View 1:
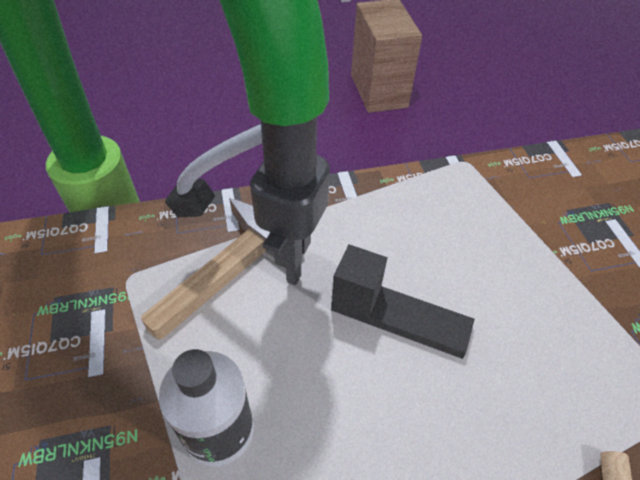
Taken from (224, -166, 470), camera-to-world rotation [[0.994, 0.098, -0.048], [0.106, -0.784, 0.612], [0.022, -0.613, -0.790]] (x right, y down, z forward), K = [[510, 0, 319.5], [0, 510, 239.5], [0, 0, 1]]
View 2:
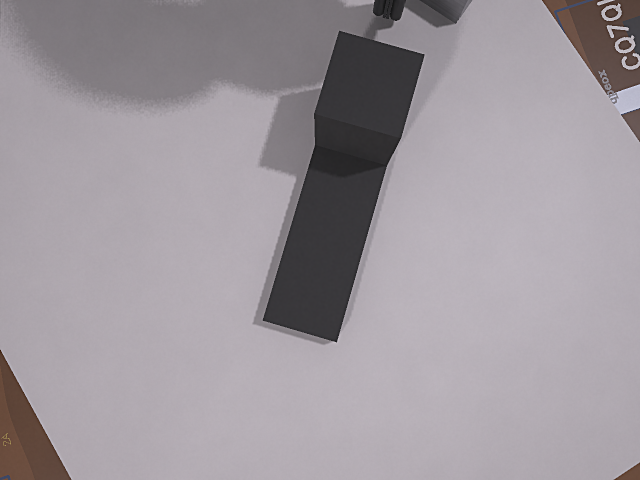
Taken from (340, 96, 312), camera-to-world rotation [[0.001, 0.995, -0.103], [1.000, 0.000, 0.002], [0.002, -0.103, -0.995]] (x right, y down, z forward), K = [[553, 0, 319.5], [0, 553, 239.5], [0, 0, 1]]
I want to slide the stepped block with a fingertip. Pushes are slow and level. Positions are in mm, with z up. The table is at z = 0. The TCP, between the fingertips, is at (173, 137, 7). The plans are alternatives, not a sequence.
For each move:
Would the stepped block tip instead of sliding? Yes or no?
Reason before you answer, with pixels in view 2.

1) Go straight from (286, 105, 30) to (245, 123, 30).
Center of mass: (350, 155)
Path: (335, 192) to (369, 114)
The push is 30 mm up, and the edge of the base is 40 mm past the center of mass.
Tipping takes table friction over about 1.3, and most tables have less.
Answer: No

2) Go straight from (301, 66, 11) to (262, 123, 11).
Center of mass: (350, 155)
Path: (263, 226) to (367, 157)
The push is 11 mm up, and the edge of the base is 24 mm past the center of mass.
Tipping takes table friction over about 2.2, and most tables have less.
Answer: No
